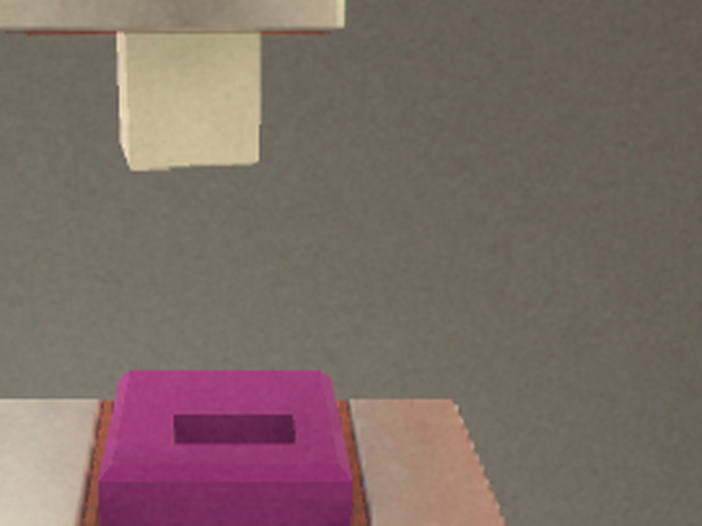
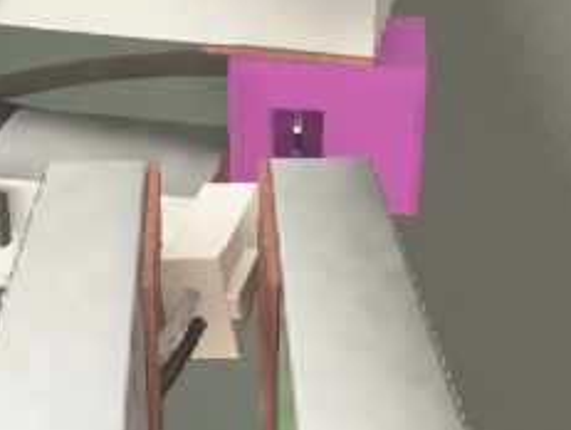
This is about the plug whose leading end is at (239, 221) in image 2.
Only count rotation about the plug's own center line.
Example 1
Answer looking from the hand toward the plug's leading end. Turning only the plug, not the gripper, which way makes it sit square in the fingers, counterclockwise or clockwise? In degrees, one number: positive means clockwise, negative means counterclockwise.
10
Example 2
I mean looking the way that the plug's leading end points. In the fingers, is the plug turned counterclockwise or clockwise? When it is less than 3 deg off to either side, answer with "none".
counterclockwise
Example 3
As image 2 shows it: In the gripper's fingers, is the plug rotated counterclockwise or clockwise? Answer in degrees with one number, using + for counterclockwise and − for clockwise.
10
